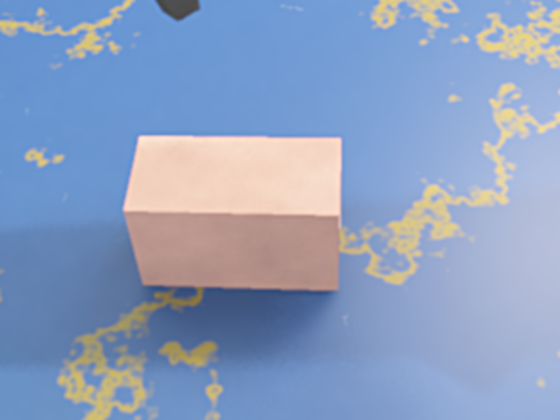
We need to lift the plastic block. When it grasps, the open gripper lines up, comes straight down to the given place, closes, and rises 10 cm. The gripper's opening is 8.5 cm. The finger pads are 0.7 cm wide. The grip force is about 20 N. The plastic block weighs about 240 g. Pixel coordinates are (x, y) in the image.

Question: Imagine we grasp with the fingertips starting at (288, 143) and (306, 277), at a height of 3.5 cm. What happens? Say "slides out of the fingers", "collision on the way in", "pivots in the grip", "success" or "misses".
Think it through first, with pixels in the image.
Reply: Way in: clear.
The fingers overlap it by 2.3 cm from their tips.
Width at the pads: 4.8 cm
Once gripped, the pads press on it about 10° from head-on.
Weight: about 240 g
Center of mass: (239, 213), 2.9 cm horizontally from the middle of where it's gripped
The pads can hold that.
Answer: success
